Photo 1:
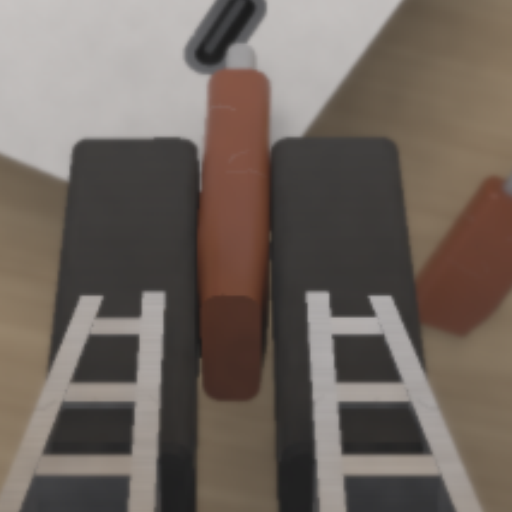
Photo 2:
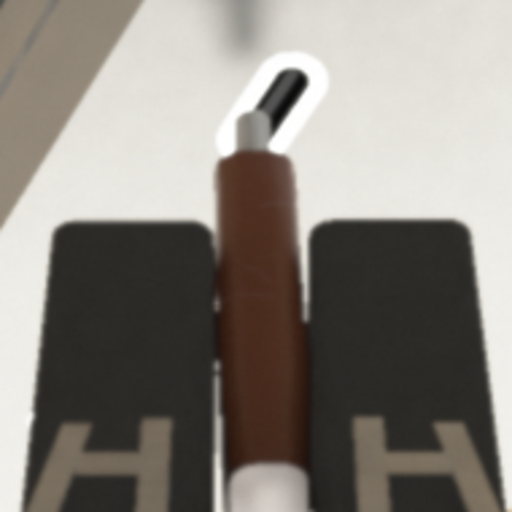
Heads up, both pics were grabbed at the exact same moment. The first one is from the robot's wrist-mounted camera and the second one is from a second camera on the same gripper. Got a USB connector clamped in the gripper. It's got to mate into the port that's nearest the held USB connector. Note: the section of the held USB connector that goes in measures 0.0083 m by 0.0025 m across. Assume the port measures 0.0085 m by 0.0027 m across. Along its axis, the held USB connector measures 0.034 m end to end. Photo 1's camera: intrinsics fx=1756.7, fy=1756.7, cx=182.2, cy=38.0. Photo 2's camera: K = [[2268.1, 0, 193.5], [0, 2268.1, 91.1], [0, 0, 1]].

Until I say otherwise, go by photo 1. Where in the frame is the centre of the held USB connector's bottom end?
[241, 80]
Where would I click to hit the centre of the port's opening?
[224, 31]
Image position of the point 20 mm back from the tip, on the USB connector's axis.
[235, 226]
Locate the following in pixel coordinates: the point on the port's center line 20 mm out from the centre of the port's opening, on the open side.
[224, 172]
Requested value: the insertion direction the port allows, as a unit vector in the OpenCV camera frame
[0.02, -0.58, 0.82]
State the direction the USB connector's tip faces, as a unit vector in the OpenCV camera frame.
[0.05, -0.55, 0.83]
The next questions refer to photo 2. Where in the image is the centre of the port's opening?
[271, 110]
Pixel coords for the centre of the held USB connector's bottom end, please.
[251, 155]
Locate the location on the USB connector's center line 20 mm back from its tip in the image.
[261, 359]
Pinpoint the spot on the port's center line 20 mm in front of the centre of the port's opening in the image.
[274, 294]
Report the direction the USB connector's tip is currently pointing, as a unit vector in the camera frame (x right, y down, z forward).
[-0.01, -0.60, 0.80]
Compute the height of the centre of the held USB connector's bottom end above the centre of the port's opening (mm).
6.4
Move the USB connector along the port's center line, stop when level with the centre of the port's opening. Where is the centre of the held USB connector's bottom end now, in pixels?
[251, 100]
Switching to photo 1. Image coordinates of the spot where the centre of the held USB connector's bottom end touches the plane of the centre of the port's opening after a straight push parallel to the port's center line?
[240, 38]
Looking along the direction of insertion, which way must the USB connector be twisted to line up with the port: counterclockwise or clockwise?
clockwise
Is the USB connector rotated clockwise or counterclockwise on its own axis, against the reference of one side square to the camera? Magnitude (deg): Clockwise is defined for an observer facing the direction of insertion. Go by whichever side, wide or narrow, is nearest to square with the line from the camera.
2 degrees counterclockwise
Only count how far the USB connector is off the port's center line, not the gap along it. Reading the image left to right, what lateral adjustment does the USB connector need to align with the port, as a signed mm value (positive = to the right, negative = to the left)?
-1.4 mm
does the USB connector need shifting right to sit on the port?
no
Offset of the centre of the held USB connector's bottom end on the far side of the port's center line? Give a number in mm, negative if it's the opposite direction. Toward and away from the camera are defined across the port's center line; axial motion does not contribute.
0.9
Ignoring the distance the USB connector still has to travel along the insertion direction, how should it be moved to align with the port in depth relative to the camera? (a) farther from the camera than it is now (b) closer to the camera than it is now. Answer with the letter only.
b
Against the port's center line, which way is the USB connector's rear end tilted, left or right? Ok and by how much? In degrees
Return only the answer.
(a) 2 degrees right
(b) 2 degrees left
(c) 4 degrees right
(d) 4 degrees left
b
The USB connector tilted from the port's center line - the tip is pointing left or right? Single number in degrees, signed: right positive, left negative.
2
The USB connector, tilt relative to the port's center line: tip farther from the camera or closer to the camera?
farther
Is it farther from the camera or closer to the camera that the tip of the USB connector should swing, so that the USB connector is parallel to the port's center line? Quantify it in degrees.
2 degrees closer
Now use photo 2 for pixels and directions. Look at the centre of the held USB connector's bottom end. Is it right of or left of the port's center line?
left
